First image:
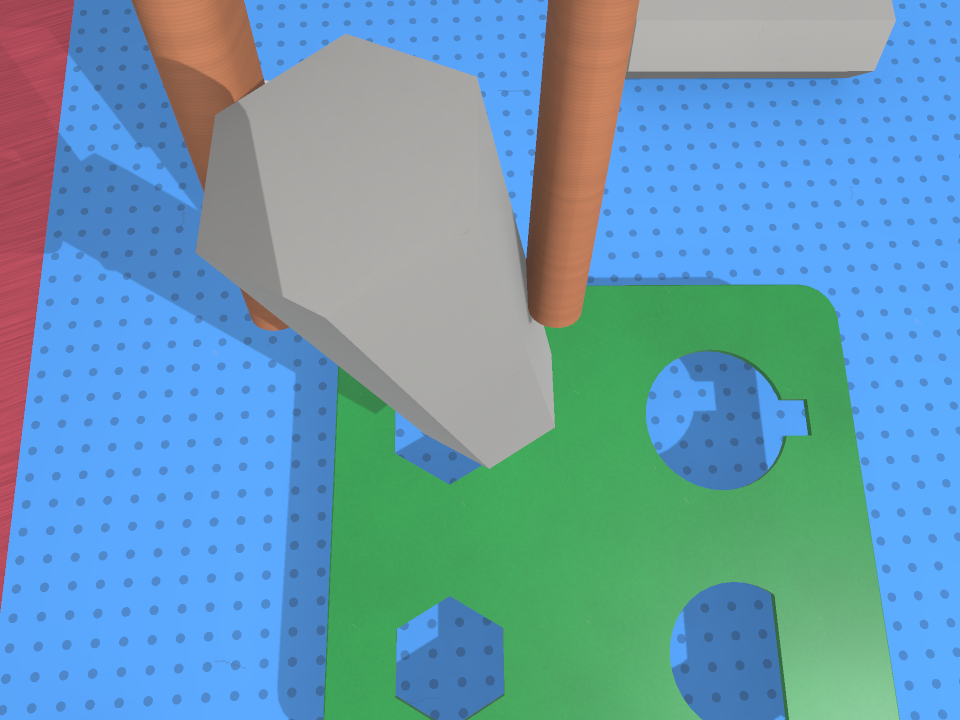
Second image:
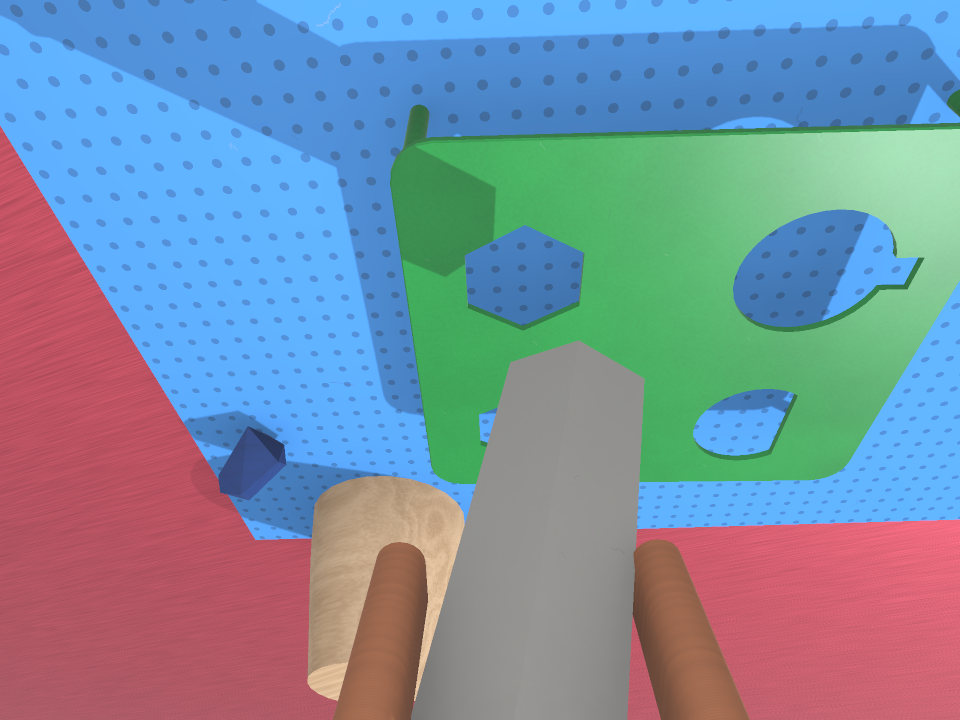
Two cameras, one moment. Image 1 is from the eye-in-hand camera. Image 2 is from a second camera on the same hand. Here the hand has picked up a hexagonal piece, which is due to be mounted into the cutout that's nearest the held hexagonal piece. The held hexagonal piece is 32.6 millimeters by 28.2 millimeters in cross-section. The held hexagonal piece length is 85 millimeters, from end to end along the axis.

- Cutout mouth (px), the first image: (449, 420)
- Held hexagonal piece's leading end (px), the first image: (488, 394)
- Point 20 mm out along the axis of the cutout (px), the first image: (447, 407)
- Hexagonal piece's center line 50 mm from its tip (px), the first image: (428, 303)
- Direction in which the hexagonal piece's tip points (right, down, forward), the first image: [0.19, 0.31, 0.93]
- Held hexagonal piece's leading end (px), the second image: (573, 397)
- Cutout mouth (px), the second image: (523, 281)
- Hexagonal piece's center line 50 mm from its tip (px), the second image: (539, 608)
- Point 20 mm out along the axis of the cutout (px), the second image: (526, 333)
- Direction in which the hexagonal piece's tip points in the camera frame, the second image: [0.22, -0.65, 0.73]
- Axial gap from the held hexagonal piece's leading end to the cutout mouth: 39.9 mm
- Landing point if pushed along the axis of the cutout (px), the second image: (560, 283)
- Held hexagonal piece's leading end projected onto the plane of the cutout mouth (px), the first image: (483, 423)

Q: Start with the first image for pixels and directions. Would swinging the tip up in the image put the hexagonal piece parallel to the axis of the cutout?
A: Yes

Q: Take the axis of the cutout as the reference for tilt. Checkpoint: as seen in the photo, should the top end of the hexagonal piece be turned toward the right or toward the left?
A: right

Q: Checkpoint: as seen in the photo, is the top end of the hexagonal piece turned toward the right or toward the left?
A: left

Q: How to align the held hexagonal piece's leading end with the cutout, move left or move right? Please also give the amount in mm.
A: Left, 9.5 mm

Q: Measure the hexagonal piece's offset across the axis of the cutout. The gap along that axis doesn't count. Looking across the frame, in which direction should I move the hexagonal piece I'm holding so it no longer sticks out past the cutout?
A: To the left.

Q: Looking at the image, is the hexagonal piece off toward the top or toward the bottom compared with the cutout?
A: It's off toward the bottom of the image.

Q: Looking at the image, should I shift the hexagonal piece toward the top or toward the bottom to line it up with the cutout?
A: Shift it toward the top of the image.

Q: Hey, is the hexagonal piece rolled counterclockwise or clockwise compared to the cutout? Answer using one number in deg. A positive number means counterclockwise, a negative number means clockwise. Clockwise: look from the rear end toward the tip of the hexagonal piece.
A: 0.2

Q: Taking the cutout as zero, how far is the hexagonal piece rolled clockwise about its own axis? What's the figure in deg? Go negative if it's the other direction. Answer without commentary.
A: -0.2
